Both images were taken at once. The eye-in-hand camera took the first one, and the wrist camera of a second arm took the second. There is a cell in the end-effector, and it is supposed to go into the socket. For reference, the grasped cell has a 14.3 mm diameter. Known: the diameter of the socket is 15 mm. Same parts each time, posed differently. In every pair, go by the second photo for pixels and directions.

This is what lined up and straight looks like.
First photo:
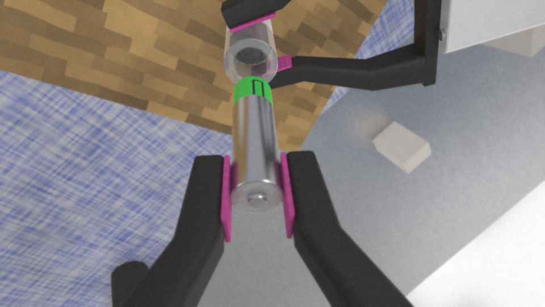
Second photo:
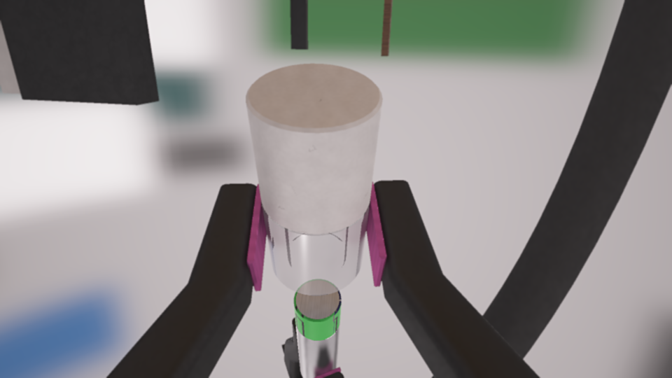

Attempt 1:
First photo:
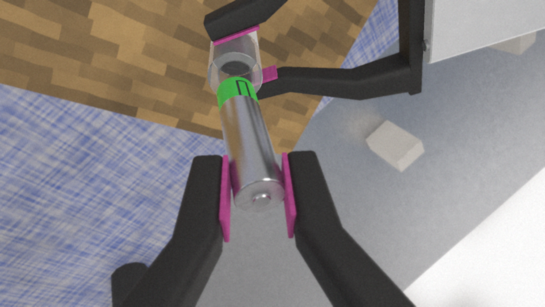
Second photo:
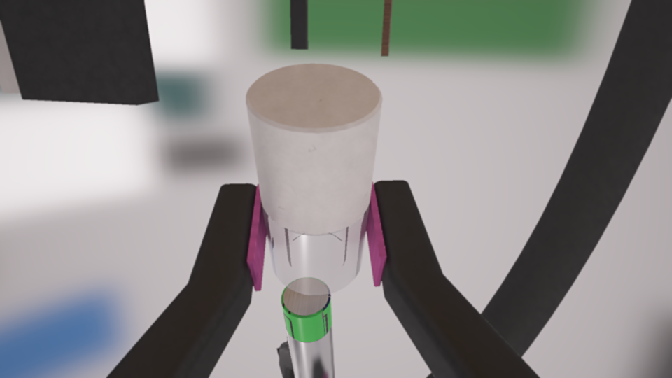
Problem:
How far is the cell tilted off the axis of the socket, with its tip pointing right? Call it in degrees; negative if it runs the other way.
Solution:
-2

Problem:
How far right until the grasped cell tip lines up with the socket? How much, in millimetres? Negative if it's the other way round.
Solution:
3.4

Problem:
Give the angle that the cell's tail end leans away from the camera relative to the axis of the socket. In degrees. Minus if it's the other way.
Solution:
-7

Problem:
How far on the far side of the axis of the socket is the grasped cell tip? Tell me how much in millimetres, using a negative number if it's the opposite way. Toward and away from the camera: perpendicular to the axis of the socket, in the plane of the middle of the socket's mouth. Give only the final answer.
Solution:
-1.3

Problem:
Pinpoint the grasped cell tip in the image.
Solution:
(305, 295)

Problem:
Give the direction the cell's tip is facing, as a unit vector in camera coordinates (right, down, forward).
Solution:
[-0.02, -0.80, -0.60]

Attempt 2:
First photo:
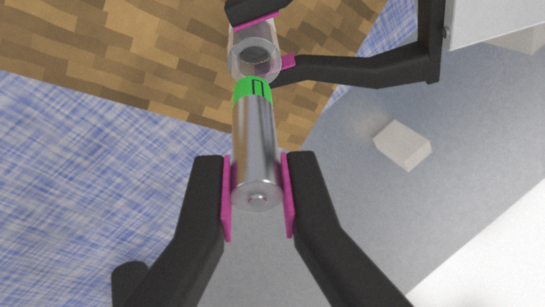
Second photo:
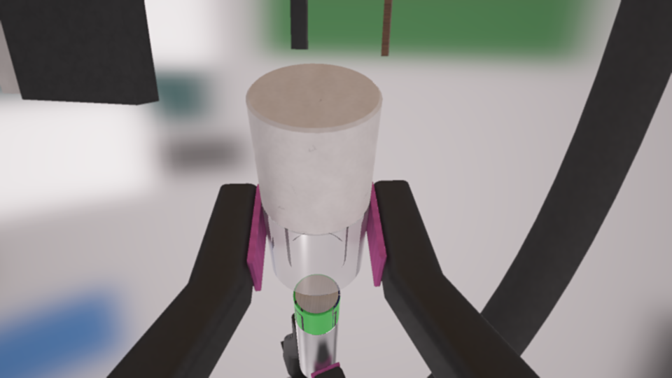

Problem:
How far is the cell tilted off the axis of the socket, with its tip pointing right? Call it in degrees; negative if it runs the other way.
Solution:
0

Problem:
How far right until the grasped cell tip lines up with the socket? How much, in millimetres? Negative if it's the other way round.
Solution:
0.2

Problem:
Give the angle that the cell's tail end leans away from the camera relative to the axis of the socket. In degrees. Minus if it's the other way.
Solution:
0

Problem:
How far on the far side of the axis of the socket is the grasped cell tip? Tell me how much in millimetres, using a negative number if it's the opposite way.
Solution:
1.8

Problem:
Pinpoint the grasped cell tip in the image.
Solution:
(316, 293)

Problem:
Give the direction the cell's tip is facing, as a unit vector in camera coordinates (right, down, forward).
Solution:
[0.03, -0.73, -0.69]

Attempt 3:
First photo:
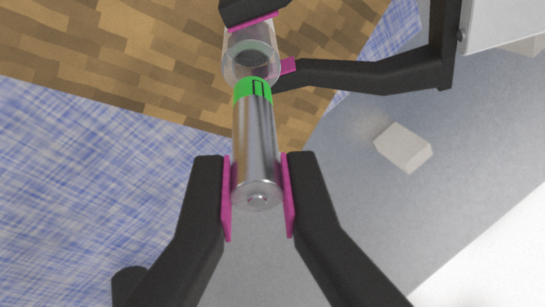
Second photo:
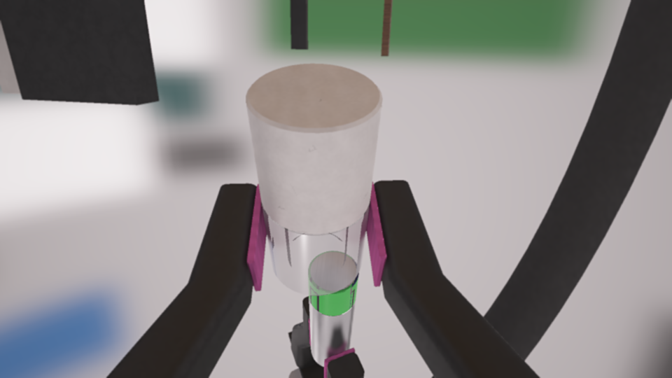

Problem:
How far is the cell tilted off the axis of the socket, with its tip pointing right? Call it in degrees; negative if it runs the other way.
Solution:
0

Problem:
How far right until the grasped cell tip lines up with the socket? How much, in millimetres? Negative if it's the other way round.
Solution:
-4.4

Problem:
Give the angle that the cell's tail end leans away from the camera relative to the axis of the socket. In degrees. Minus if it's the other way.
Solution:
0

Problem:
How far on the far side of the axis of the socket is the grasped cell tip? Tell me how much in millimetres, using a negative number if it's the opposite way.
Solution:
1.8

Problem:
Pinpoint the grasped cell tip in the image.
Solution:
(333, 270)

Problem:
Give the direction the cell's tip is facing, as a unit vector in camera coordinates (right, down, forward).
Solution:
[0.03, -0.73, -0.69]

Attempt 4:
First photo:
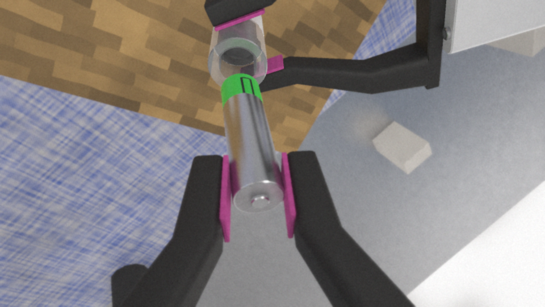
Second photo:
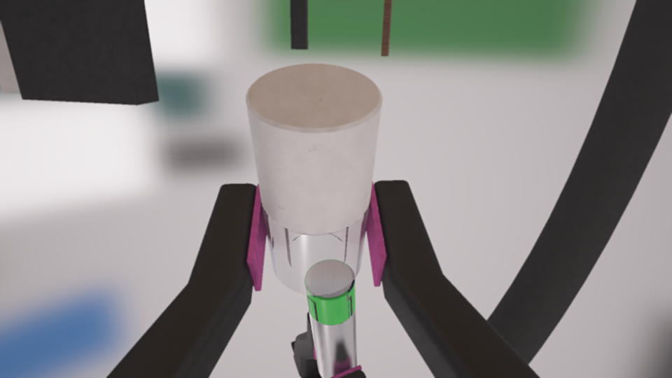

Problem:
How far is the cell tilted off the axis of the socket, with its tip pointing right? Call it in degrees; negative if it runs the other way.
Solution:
-4

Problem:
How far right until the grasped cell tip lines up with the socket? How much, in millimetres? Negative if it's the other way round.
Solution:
-3.4

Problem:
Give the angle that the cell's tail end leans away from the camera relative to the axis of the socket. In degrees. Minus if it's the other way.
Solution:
-5

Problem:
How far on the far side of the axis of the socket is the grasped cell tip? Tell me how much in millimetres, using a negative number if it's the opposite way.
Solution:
0.6

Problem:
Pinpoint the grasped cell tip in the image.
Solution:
(329, 277)

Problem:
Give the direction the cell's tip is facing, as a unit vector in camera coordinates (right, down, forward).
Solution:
[-0.05, -0.78, -0.63]
